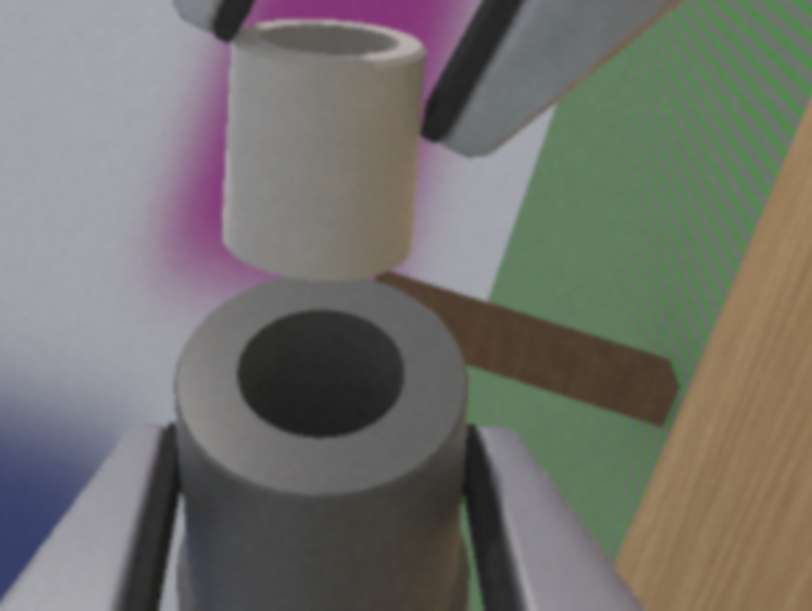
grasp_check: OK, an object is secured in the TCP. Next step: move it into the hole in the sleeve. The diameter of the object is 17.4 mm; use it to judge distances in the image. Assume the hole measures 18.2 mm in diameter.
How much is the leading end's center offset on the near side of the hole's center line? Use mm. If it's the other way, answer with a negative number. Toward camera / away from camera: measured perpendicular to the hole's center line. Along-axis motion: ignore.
8.0

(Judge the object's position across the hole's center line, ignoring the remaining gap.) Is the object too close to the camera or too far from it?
Too close

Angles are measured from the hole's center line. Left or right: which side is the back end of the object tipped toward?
Right

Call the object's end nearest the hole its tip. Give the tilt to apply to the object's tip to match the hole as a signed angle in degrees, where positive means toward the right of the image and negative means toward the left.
+4°

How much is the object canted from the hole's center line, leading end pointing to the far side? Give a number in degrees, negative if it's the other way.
-14

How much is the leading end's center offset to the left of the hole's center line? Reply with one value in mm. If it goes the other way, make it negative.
0.2
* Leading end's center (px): [317, 237]
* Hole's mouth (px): [321, 368]
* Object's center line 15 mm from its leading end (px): [327, 78]
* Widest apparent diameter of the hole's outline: 168 px
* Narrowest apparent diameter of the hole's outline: 128 px
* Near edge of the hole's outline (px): [321, 438]
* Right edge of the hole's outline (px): [404, 367]
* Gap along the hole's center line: 23.4 mm
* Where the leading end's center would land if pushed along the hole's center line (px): [319, 429]
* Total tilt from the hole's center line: 15°
